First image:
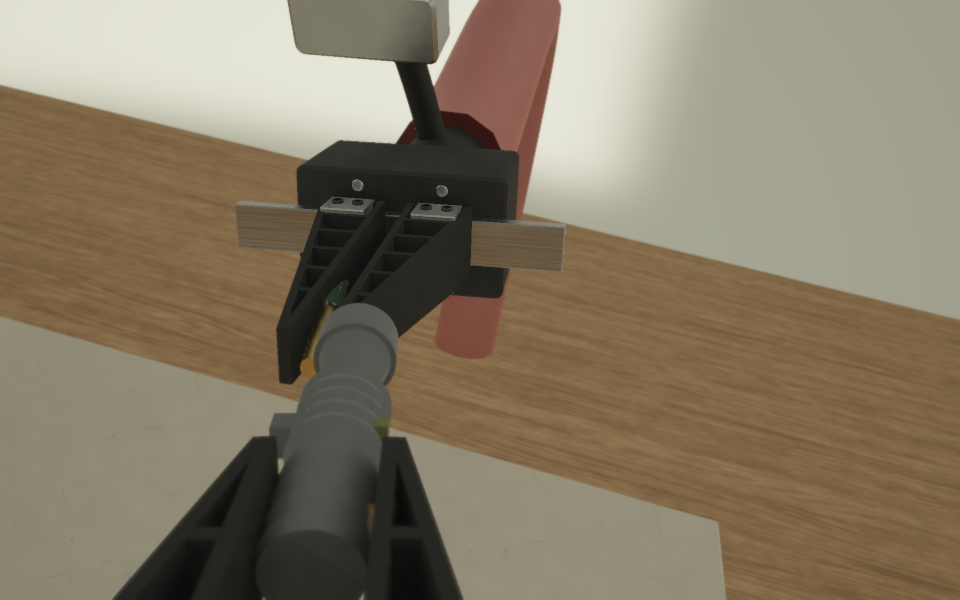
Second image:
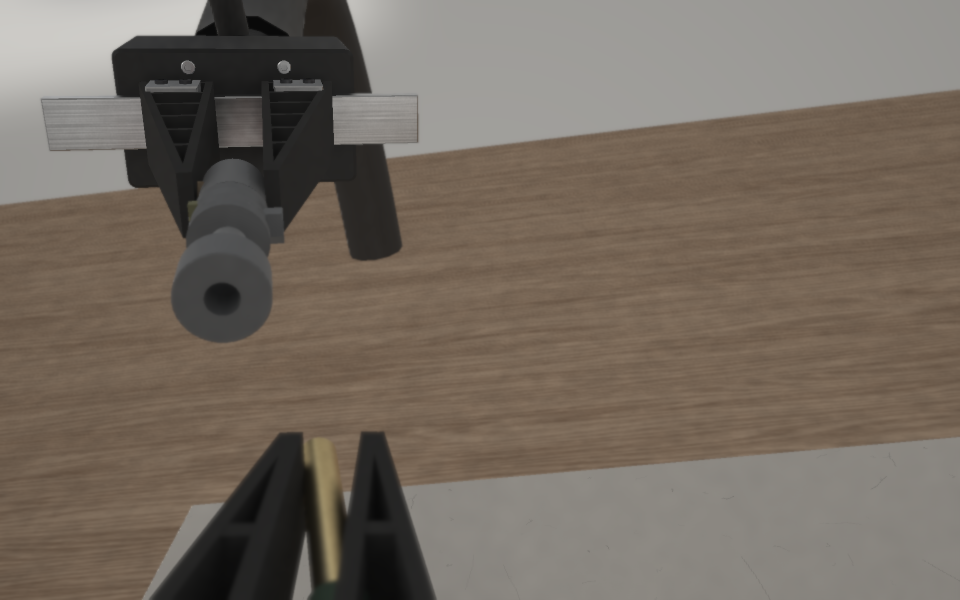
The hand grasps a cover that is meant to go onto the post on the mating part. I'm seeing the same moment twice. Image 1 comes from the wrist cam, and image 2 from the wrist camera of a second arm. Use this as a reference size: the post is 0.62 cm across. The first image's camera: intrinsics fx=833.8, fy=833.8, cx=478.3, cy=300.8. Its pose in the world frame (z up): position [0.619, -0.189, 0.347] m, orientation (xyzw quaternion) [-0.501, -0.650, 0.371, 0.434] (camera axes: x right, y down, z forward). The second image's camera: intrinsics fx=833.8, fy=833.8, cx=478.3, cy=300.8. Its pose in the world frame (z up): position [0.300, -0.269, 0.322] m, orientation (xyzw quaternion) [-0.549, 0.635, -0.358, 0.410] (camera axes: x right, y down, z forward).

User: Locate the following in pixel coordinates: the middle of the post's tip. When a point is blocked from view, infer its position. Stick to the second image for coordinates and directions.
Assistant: (317, 453)
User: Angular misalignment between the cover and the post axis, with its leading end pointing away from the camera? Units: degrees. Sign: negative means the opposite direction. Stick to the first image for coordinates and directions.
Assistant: 0.6
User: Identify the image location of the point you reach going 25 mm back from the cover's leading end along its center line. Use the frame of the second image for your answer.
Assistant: (227, 255)
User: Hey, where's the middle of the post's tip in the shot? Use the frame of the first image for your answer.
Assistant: (311, 368)
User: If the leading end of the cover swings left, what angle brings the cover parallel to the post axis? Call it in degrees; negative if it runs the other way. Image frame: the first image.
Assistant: 0.5
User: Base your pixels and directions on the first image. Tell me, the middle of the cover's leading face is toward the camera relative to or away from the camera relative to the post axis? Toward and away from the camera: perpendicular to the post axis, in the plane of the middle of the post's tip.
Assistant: Toward
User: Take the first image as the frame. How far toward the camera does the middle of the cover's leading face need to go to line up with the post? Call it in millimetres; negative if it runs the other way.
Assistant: -22.9
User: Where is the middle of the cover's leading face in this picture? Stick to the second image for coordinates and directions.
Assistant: (222, 299)
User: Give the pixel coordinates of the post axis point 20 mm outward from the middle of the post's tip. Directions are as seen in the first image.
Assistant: (301, 404)
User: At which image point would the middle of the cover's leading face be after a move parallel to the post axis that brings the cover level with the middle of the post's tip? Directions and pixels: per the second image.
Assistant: (216, 354)
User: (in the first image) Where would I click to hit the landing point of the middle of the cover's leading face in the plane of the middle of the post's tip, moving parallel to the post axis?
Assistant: (366, 299)
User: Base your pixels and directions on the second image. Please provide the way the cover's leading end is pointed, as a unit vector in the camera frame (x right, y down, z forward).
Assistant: [0.23, 0.37, -0.90]
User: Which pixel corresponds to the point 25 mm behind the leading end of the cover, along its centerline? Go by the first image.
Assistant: (349, 388)
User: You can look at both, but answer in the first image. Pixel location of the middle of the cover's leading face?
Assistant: (359, 338)
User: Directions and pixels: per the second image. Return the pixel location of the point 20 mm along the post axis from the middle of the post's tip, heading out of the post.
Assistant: (310, 398)
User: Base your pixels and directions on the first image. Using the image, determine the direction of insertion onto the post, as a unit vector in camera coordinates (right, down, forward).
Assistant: [-0.06, -0.37, 0.93]
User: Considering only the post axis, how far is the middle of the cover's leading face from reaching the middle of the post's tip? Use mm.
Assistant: 24.5 mm
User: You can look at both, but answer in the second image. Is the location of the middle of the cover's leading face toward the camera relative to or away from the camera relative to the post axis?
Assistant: Toward
